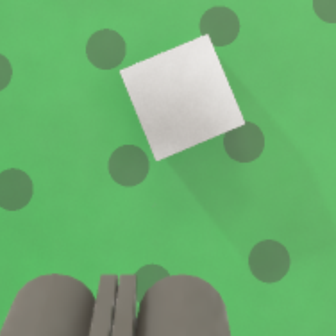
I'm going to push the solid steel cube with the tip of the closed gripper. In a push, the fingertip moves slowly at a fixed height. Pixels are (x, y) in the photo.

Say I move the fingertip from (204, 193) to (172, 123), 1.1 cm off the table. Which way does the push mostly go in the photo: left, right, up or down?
up

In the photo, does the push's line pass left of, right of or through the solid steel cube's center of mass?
Left of it

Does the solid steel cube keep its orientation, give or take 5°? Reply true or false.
false
